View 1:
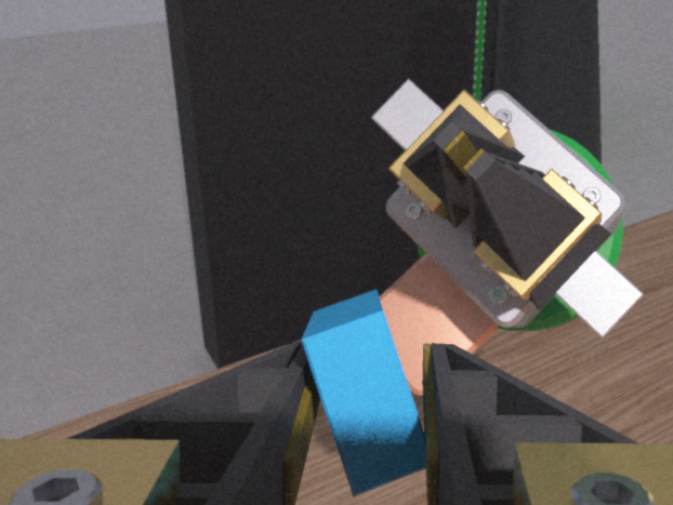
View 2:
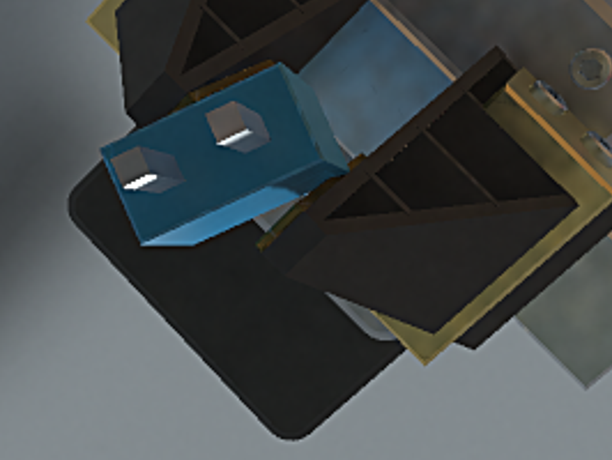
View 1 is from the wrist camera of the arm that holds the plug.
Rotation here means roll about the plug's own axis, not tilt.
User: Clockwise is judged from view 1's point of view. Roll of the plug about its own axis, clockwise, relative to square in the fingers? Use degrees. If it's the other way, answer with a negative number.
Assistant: -20
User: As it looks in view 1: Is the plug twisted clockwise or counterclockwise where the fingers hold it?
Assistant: Counterclockwise
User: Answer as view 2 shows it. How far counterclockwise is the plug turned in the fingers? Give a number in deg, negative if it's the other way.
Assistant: -20
